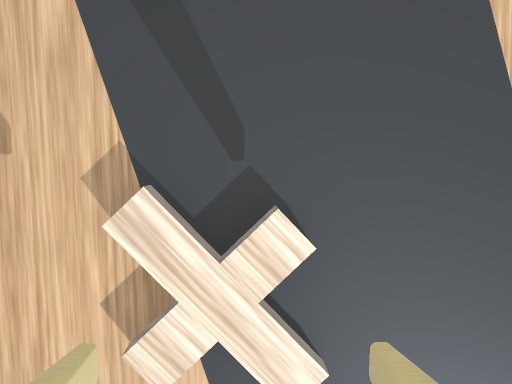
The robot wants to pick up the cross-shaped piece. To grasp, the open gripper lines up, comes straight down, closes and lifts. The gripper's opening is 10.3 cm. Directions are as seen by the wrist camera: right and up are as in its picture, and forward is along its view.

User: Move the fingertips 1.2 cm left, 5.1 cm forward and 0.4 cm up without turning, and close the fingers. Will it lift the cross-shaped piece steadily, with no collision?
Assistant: Yes
